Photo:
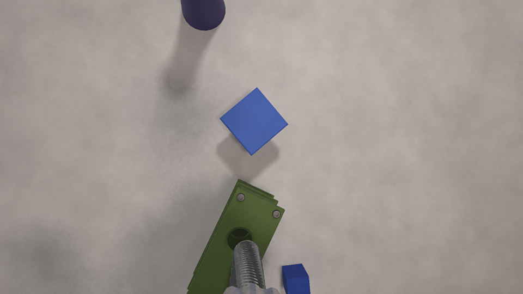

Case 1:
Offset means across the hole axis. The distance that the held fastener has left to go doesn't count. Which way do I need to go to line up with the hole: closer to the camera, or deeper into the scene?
Closer to the camera.
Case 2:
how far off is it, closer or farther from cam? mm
farther, 2 mm
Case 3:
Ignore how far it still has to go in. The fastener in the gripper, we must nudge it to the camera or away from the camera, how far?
To the camera, 2 mm.
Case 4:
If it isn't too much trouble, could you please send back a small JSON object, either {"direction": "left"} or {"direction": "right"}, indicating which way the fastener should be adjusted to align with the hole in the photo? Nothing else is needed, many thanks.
{"direction": "left"}
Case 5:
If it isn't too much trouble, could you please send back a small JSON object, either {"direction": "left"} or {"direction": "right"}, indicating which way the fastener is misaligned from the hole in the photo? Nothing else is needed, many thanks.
{"direction": "right"}
